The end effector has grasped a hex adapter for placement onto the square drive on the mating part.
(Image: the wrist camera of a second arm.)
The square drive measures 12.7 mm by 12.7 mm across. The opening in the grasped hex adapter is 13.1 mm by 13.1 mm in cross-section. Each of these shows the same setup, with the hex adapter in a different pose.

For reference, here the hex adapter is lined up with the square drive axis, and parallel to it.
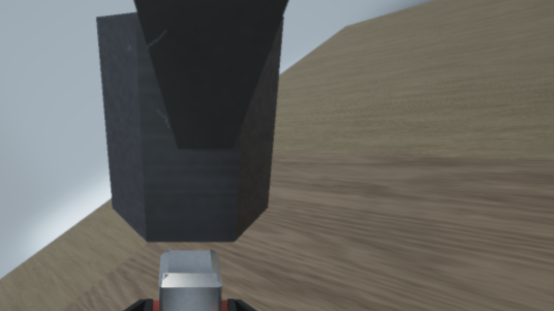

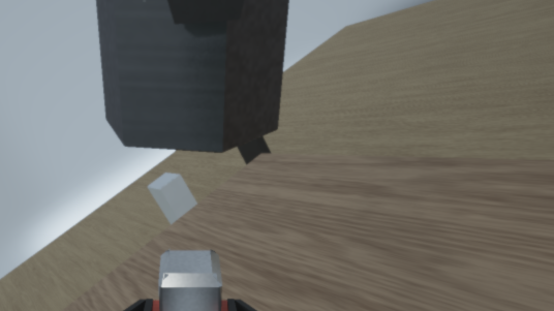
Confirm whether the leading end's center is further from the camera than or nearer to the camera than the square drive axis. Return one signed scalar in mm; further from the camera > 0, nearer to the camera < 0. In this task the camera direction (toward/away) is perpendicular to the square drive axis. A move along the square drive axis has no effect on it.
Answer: -2.6

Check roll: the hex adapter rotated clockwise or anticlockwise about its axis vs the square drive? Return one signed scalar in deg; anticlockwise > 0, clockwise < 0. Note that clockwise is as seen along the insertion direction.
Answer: -11.6

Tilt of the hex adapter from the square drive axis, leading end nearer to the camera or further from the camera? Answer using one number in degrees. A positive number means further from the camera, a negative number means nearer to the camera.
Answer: 0.0

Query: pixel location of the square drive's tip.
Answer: (190, 261)

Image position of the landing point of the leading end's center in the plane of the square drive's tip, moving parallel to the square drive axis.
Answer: (189, 268)

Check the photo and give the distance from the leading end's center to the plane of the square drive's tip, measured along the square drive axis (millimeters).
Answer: 29.4 mm

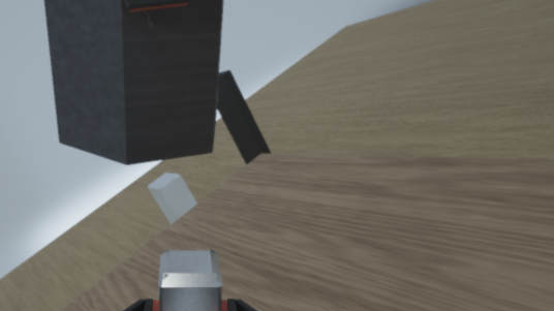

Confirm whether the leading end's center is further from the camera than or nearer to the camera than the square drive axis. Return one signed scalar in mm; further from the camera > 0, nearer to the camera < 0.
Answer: 1.8

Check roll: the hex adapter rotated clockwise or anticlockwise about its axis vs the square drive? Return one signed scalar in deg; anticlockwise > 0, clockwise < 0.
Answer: 25.0

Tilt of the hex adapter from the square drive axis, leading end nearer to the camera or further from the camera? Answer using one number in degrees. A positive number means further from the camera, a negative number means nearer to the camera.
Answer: 2.2

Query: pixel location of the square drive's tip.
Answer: (190, 261)

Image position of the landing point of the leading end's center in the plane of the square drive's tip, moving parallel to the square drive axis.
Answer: (148, 257)

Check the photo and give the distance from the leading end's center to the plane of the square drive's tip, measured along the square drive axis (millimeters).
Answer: 26.7 mm

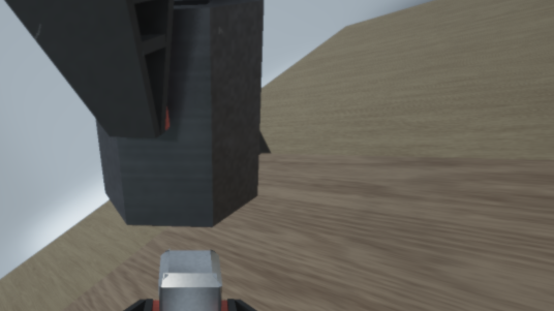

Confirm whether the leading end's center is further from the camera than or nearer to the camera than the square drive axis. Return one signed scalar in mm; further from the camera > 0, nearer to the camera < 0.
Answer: 2.1

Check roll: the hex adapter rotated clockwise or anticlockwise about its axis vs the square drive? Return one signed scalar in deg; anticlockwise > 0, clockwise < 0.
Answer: -7.4

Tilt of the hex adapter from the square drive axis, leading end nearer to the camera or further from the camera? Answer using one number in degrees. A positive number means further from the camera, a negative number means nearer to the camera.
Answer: -0.1

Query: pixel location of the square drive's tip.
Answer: (190, 261)

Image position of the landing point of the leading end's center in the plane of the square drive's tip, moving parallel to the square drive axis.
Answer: (180, 256)

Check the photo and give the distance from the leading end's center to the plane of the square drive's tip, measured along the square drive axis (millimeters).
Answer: 13.9 mm

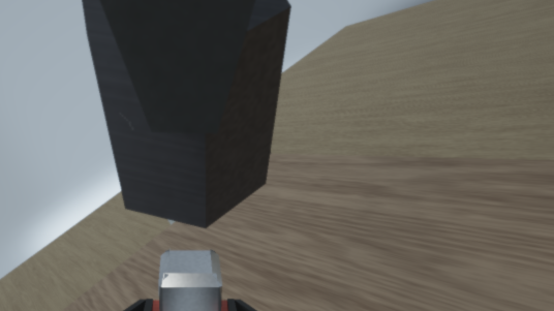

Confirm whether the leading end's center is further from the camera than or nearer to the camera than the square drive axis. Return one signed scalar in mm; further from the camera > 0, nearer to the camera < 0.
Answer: 2.6

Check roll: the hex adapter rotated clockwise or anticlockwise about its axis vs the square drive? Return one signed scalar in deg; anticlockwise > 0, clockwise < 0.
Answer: -19.1

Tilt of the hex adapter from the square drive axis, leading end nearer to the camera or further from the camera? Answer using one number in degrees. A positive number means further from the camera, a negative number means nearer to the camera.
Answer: 25.3

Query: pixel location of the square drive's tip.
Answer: (190, 261)

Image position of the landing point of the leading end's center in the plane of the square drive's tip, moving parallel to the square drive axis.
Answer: (188, 254)

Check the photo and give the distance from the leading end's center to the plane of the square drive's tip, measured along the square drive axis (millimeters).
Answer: 19.7 mm
